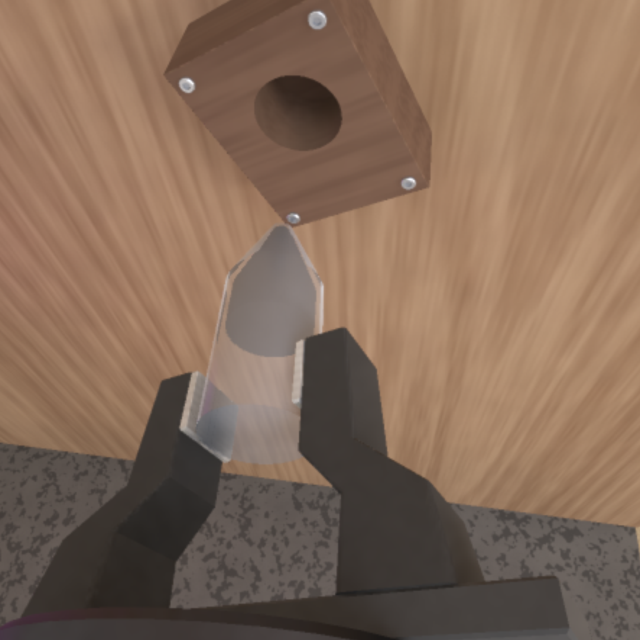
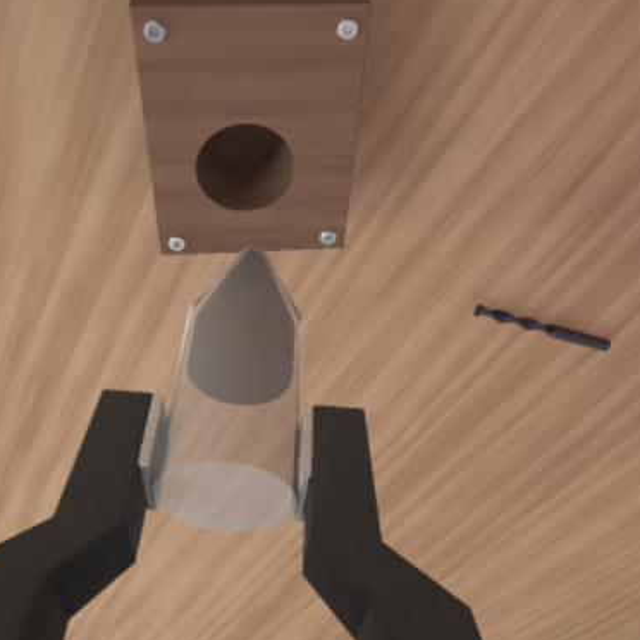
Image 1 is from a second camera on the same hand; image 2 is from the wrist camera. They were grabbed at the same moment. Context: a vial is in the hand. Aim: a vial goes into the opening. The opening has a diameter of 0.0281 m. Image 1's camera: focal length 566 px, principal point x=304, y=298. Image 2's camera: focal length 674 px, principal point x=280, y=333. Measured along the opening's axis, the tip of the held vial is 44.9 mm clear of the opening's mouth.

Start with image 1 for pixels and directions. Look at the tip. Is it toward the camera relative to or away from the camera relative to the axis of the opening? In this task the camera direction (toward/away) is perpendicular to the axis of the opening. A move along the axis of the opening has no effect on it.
away
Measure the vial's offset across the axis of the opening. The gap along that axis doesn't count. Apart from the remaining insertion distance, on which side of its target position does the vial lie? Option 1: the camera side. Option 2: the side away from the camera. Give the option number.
2
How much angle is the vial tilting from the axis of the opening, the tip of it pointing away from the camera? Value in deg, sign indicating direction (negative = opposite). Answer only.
8
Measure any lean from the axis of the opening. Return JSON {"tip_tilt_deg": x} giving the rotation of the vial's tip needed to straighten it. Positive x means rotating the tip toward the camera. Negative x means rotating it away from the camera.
{"tip_tilt_deg": 8}
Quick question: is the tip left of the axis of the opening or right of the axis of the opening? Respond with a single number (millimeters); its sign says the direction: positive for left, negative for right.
-4
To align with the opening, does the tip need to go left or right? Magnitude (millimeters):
left, 4 mm
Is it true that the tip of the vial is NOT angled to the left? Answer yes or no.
no
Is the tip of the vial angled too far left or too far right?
Too far left
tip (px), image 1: x=281, y=231
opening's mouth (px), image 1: x=297, y=115
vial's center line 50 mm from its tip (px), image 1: x=262, y=385
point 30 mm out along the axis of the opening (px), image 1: x=280, y=182
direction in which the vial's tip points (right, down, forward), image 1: [0.05, -0.74, 0.67]
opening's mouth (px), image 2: x=245, y=169
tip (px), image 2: x=254, y=256
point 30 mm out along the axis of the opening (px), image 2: x=252, y=233
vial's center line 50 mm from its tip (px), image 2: x=231, y=439
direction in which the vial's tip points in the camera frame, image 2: [0.05, -0.74, 0.67]
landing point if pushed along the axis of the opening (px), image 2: x=242, y=155
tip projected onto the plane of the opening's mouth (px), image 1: x=306, y=125
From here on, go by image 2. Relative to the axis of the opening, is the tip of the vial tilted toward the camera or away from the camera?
toward
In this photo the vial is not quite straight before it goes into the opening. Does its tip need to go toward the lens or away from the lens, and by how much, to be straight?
Away from the lens, 3°
